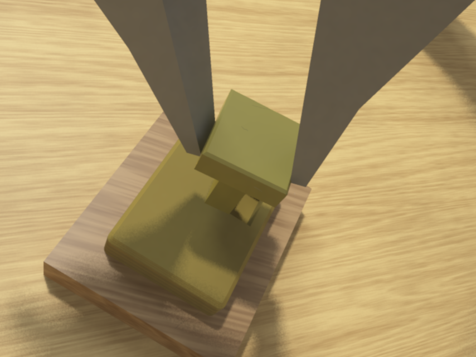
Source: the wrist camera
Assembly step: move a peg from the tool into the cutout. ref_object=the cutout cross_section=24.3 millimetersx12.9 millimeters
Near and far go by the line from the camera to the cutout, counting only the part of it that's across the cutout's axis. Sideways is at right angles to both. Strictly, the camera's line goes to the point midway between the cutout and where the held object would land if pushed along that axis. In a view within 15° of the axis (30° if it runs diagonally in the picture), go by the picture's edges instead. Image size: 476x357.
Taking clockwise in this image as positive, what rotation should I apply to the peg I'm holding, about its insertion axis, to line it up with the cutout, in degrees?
+8°
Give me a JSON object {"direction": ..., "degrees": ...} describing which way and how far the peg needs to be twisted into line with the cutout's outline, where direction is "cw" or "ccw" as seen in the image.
{"direction": "cw", "degrees": 8}
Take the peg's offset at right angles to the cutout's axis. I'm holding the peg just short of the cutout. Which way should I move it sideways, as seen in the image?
Right.
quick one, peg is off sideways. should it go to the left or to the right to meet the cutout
to the right
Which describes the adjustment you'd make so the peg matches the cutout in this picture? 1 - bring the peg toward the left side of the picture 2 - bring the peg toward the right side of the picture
2
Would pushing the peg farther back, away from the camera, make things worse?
No
